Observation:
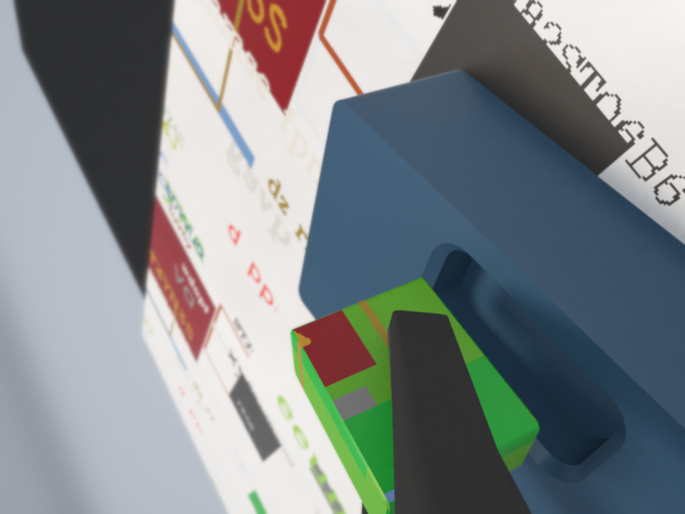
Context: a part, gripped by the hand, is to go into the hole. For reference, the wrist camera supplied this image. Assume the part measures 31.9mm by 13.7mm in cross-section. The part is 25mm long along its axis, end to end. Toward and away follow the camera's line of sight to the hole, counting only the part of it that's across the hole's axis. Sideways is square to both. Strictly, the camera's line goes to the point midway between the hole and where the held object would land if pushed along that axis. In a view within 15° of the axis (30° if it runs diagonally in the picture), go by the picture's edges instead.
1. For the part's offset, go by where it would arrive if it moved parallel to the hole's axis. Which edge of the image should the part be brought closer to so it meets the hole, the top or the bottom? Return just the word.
bottom

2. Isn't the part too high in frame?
Yes

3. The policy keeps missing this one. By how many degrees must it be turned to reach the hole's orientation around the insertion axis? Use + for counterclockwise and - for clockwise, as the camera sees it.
-6°

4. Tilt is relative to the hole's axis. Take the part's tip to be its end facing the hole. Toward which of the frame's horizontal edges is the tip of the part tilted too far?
Toward the bottom edge

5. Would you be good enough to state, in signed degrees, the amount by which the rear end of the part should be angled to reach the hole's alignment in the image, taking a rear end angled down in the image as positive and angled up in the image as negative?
+5°

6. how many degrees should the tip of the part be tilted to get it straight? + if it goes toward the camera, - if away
-10°
